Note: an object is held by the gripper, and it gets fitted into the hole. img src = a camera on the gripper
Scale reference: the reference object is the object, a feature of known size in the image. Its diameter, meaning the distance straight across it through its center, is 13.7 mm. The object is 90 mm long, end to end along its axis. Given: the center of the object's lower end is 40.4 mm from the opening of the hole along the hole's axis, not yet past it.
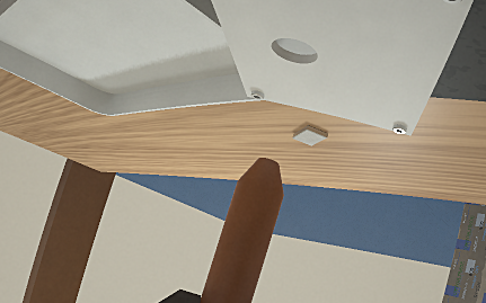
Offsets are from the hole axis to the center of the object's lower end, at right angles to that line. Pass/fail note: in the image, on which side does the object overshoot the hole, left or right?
Right
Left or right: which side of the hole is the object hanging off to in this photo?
right
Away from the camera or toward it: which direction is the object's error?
Toward the camera.
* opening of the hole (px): (294, 51)
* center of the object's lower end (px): (268, 161)
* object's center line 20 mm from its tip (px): (248, 228)
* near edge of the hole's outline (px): (297, 40)
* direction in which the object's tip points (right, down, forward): [0.30, -0.95, 0.07]
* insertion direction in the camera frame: [0.29, -0.95, 0.07]
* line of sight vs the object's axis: 75°
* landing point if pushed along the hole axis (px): (303, 42)
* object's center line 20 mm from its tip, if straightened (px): (248, 228)
